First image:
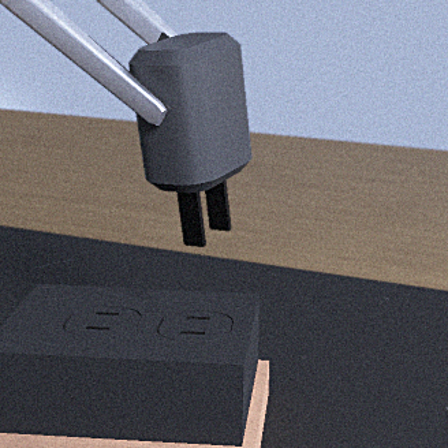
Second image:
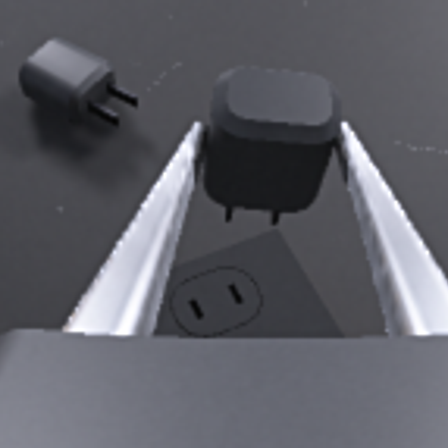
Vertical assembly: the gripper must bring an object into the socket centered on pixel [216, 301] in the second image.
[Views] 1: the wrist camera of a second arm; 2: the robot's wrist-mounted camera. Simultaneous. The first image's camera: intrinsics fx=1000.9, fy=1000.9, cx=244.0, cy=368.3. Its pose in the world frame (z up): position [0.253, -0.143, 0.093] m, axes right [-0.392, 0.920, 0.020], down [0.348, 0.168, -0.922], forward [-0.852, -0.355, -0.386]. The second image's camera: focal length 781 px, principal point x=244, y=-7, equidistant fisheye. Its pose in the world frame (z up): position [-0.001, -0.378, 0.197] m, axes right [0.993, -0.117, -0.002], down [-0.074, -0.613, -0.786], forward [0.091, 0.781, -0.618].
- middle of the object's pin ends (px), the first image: x=208, y=237
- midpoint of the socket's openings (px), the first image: x=195, y=325
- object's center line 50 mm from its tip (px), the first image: x=184, y=45
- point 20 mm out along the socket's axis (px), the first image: x=195, y=259
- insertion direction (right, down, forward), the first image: [-0.02, 0.92, 0.39]
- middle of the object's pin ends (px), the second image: x=251, y=215
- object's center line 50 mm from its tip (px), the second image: x=279, y=99
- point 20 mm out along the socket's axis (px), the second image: x=213, y=266
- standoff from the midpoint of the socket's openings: 0.0303 m
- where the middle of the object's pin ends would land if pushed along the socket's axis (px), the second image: x=250, y=271
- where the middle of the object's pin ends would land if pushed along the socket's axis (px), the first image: x=207, y=342
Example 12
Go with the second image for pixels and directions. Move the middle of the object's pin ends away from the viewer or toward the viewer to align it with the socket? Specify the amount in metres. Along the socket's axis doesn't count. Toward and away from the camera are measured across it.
toward, 0.0102 m
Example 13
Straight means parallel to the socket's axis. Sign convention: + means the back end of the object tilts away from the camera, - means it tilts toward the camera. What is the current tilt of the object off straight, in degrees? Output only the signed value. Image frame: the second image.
-4
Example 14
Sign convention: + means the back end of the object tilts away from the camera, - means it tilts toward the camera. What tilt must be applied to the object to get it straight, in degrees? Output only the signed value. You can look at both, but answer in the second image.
+4
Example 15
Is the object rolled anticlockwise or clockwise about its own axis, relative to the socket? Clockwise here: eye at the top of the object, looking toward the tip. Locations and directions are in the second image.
clockwise
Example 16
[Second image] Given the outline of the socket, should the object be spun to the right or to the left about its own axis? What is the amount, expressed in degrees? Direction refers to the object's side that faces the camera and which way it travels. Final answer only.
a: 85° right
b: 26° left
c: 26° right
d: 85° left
c
